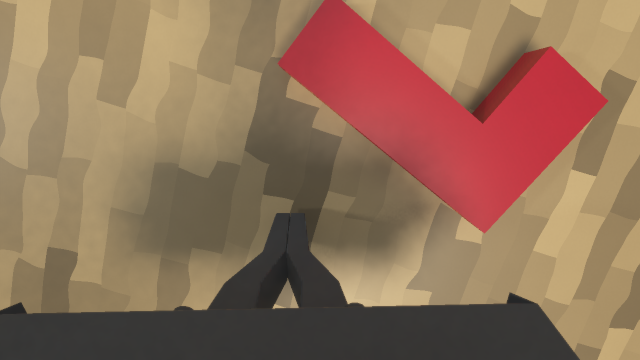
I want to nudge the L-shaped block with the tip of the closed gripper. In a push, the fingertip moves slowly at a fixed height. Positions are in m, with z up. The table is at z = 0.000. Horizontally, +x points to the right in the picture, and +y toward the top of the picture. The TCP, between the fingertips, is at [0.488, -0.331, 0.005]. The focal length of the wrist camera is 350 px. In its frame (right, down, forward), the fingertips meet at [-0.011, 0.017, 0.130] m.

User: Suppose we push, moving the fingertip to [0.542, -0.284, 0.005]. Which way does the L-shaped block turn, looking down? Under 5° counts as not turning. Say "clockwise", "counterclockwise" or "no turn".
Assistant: clockwise

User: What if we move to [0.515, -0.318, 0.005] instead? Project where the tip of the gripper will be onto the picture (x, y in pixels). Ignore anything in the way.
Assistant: [364, 191]

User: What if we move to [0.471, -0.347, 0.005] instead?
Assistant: [247, 267]

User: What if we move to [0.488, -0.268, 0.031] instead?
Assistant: [280, 28]

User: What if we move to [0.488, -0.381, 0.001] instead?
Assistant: [293, 339]
